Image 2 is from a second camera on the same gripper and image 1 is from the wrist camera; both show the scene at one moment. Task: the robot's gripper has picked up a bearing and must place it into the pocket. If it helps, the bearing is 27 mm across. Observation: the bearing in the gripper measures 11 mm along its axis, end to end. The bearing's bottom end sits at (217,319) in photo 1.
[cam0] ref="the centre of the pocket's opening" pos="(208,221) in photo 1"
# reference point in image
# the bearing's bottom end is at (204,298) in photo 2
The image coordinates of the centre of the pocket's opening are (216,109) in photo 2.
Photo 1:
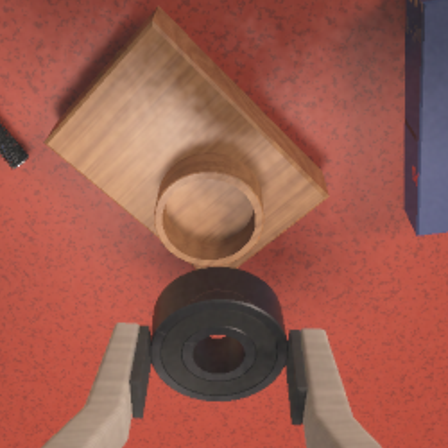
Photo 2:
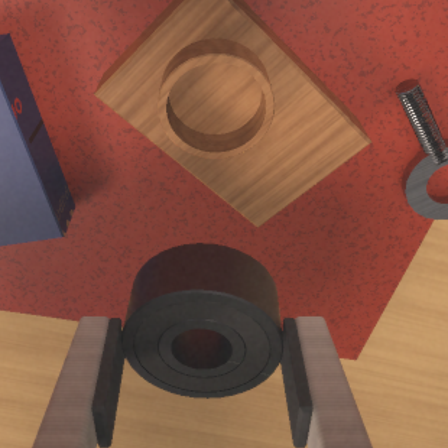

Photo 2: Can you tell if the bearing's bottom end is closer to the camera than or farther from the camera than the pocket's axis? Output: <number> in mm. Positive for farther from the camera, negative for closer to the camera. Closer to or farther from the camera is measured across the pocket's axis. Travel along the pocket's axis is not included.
+10.4

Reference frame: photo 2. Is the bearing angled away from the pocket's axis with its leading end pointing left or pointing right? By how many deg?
3° right

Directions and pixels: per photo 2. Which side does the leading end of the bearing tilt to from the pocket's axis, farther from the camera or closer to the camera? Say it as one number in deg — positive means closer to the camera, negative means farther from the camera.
0

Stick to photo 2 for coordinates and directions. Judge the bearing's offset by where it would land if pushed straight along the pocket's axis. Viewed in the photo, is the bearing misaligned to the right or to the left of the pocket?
Left
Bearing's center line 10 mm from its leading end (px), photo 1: (218,352)
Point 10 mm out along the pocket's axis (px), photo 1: (207,239)
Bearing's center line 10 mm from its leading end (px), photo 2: (201,345)
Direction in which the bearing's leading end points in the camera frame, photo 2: [0.05, -0.48, 0.88]
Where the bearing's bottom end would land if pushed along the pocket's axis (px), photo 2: (203,142)
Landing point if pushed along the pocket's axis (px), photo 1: (221,190)
